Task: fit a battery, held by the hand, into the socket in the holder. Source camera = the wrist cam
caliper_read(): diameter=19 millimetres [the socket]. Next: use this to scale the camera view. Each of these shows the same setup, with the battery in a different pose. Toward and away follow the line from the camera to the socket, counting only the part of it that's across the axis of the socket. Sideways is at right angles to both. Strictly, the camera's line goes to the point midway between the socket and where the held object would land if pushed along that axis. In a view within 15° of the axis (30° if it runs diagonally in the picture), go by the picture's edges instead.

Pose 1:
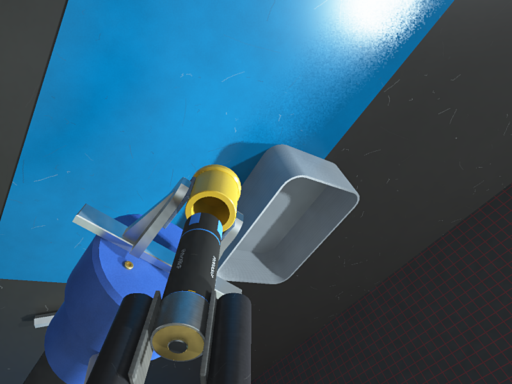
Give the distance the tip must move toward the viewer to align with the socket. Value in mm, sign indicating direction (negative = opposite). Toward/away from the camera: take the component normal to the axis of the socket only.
4

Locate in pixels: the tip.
(203, 228)

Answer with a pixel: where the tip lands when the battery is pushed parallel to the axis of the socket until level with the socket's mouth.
(205, 219)

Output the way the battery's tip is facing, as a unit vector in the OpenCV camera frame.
[-0.01, -0.48, 0.88]

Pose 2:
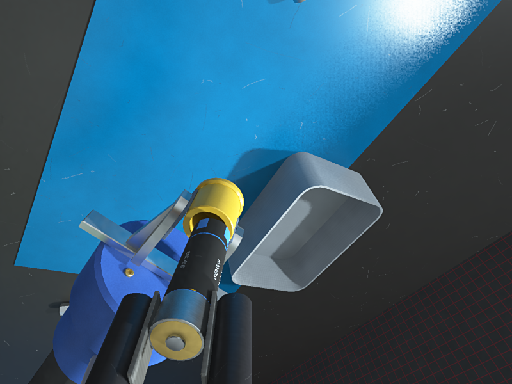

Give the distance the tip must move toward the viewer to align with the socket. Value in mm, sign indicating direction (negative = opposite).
0

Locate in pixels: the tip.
(211, 234)

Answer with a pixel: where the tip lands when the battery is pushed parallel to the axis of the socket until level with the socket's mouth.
(212, 230)

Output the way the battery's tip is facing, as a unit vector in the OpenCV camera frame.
[0.06, -0.41, 0.91]

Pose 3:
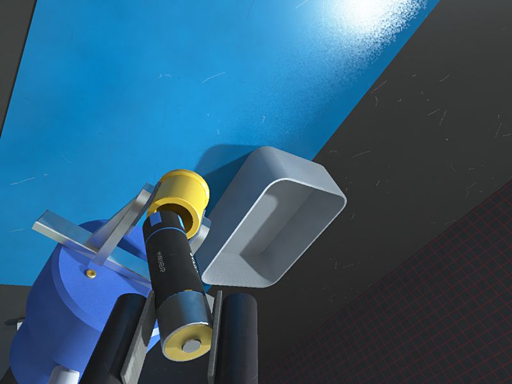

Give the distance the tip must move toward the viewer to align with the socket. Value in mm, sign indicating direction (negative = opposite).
3

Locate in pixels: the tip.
(162, 226)

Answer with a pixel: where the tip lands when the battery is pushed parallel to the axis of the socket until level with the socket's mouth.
(164, 222)

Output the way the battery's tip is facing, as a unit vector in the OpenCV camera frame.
[-0.35, -0.50, 0.79]
